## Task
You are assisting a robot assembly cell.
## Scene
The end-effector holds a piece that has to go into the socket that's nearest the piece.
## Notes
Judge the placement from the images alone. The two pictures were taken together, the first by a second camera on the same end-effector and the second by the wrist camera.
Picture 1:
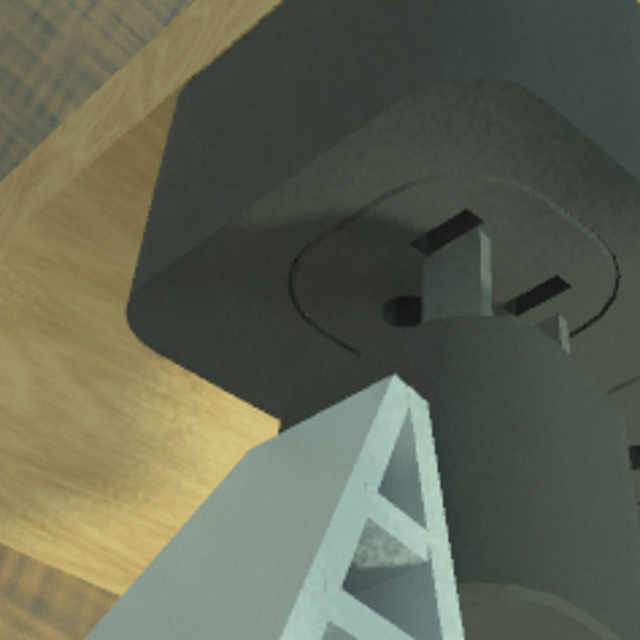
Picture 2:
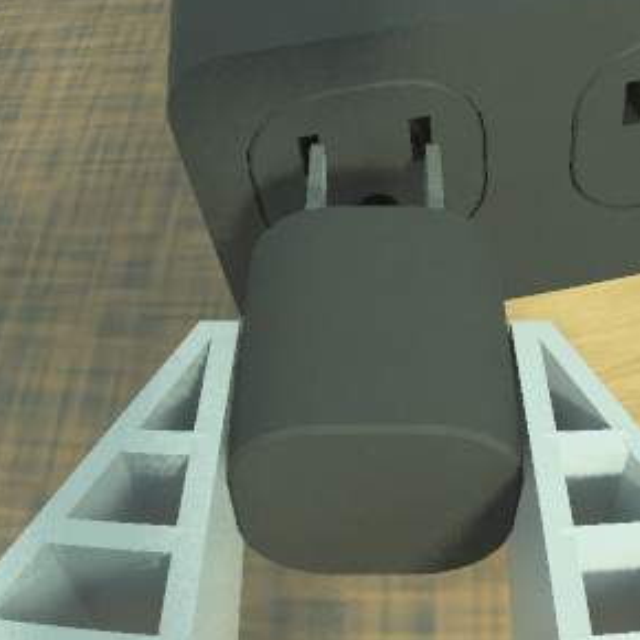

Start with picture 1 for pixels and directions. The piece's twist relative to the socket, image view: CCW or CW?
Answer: CW
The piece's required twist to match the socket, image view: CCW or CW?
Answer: CCW
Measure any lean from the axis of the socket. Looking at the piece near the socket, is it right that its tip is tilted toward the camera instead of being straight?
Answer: No
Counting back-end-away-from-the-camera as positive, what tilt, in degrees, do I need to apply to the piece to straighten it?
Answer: 10 degrees
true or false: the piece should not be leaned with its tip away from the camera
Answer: true
